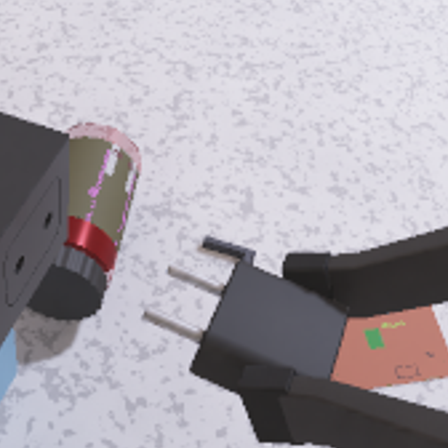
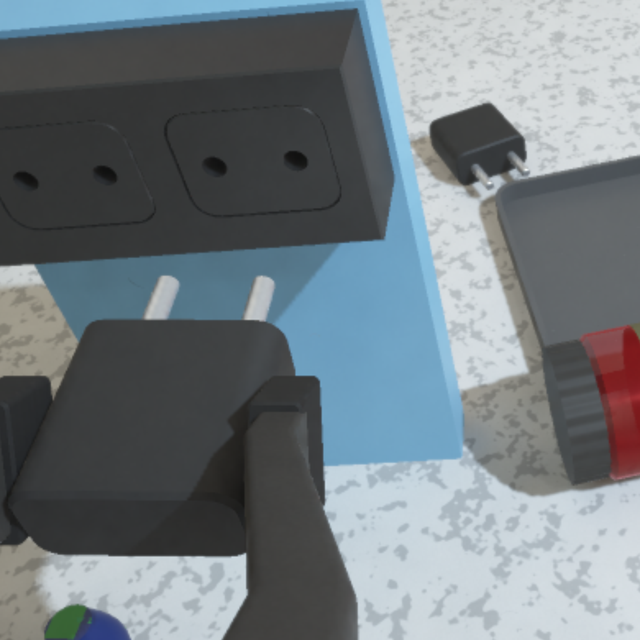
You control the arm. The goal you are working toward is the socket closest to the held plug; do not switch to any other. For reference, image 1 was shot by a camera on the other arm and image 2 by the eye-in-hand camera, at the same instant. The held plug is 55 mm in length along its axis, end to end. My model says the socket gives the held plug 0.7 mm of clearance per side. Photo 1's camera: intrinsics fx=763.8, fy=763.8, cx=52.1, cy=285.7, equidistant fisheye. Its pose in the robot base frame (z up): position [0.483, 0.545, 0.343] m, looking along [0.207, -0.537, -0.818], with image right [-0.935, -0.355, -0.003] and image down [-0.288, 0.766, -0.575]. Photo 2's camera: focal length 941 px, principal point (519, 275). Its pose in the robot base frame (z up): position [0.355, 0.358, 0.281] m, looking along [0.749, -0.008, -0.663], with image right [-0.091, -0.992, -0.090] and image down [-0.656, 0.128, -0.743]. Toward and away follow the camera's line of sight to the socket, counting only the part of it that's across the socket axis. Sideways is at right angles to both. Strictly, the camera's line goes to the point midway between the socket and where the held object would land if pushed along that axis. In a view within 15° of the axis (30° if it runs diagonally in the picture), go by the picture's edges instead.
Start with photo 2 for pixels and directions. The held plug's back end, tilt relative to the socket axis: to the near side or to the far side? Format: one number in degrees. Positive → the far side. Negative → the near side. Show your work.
If it were straight, the held plug would be seen about 45° from end-on
It's seen about 48° from end-on
Its back end leans 48 - 45 = 3° to the far side, so its tip points to the near side
=> 3
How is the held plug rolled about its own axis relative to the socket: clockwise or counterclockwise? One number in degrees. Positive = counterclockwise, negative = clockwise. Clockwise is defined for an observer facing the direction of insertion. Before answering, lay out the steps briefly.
Across its tip, its midline runs from (158, 281) to (274, 282)
Matched to the socket, that would run from (160, 285) to (273, 278)
So it's rolled about 5° clockwise
=> -5
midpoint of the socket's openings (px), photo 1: (33, 242)
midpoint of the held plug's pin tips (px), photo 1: (157, 289)
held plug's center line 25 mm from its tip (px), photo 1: (235, 323)
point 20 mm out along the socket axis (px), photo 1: (94, 265)
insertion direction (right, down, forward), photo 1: [-0.90, -0.36, 0.26]
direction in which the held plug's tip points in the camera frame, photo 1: [-0.89, -0.40, 0.22]
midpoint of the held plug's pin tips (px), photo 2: (216, 281)
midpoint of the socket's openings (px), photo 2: (254, 164)
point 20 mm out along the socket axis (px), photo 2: (235, 217)
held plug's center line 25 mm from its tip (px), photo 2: (183, 380)
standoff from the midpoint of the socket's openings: 39.8 mm
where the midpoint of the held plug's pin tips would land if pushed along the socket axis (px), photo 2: (258, 165)
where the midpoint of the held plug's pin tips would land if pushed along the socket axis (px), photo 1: (34, 242)
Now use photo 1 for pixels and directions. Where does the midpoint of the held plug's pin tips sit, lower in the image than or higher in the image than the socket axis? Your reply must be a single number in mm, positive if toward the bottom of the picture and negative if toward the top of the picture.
-0.2
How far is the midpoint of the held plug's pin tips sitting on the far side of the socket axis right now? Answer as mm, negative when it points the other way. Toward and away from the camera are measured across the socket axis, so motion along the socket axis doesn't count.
0.8
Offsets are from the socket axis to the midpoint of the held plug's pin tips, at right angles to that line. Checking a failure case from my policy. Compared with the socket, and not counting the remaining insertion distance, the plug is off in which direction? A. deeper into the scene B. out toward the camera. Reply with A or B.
A
